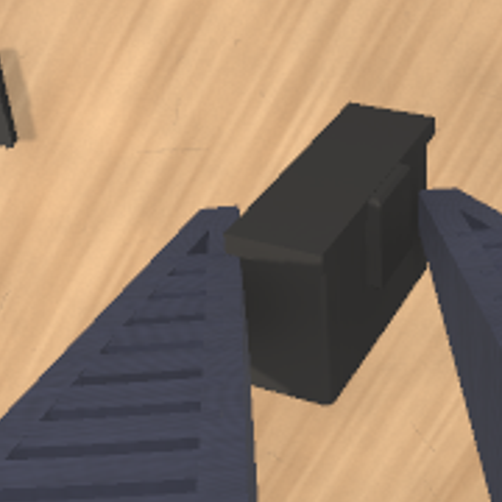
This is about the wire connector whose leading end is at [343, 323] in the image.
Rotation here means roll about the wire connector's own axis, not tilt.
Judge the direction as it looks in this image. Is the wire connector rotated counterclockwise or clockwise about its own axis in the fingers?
clockwise
